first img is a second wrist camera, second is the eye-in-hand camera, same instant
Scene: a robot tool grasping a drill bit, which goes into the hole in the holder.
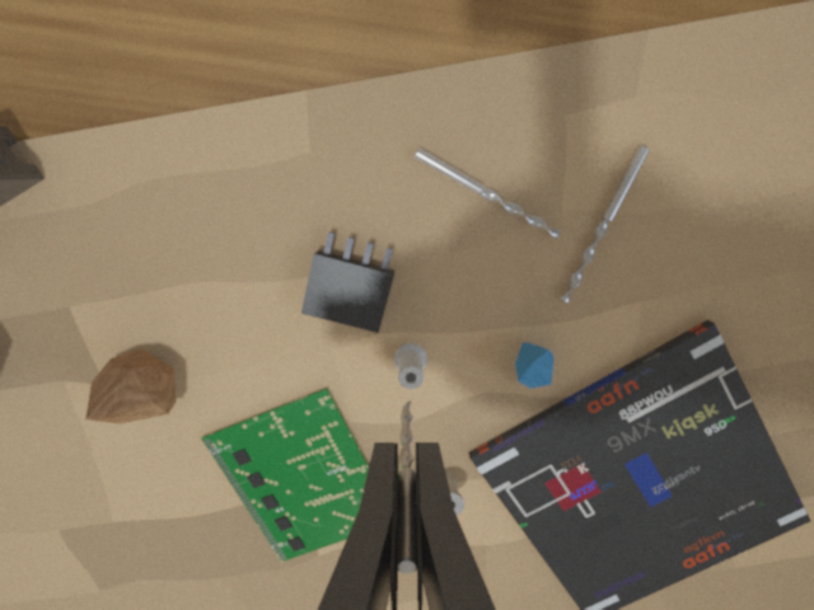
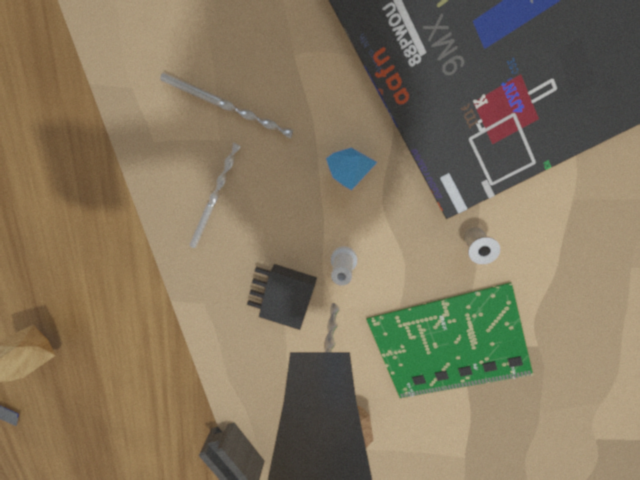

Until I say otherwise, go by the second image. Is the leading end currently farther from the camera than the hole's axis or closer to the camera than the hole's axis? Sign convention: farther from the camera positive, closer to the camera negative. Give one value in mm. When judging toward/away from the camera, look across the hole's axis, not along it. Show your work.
The second image: leading end at (335,306), hole at (341,277)
The first image: leading end at (407,405), hole at (410,378)
Let g be the gap along the axis, d the offset away from the second image's camera, and s the offset to the right in the second image
s ≈ -0.7 mm
In the second image it looks 12.8 mm out along the axis: 0.51 g + 0.86 d = 12.8
In the first image it looks -1.4 mm across the axis (right is positive): -0.99 d - 0.11 s = -1.4
Solving: g = 22.6 mm, d = 1.5 mm
Final answer: +1.5
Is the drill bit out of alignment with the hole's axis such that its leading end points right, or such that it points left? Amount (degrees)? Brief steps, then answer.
Leading end at (335,306)
20 mm back along its center line: (330,336)
If it were straight, that would be at (330,336)
The difference has a component of 0.0 px left
At about 2.6 px/mm, that's 0.0 / 2.6 = 0.0 mm
Its tail end leans asin(0.0 / 20) = 0° that way
Final answer: 0°
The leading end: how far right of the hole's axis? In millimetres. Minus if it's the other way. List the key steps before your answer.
Leading end at (335,306), hole at (341,277)
Gap along the axis ≈ 22.5 mm
Pushed straight in, it lands at (339,279)
Its miss has a component of 1.3 px left
Scale that way ≈ 2.02 px/mm
Offset = 1.3 / 2.02 = 0.6 mm
Final answer: -0.6
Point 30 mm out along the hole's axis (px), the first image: (411,418)
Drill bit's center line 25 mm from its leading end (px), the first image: (407,448)
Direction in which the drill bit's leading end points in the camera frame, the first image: [0.00, -0.29, 0.96]
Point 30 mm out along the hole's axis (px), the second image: (336,313)
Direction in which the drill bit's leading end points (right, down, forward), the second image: [0.13, -0.41, 0.90]
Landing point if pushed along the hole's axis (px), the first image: (407,376)
